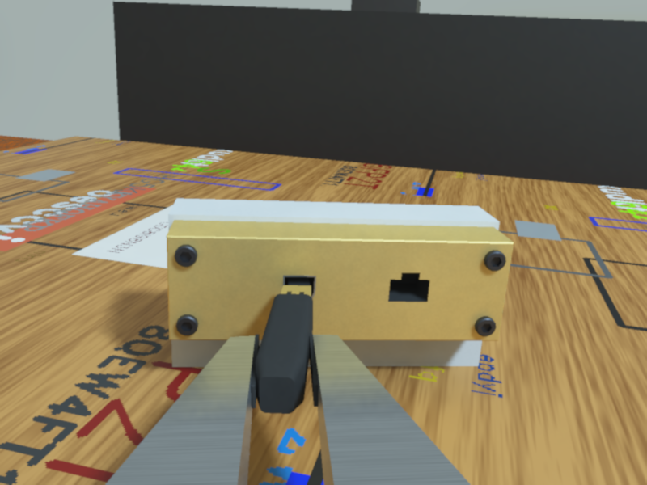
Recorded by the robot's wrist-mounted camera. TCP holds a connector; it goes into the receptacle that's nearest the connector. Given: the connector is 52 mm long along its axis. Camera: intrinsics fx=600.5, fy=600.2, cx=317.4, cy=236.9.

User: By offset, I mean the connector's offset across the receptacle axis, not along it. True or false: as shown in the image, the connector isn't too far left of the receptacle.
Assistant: False

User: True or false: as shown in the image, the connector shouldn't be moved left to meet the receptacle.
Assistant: True

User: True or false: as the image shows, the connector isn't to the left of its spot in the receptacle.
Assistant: False

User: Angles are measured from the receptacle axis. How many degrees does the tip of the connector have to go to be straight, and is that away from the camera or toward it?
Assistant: 2°, toward the camera

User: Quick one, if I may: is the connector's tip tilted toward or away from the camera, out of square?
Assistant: Away

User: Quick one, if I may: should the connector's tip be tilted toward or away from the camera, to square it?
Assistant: Toward

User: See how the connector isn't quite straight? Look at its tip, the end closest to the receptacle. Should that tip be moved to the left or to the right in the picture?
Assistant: Left

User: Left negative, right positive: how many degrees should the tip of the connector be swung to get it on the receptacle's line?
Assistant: -8°
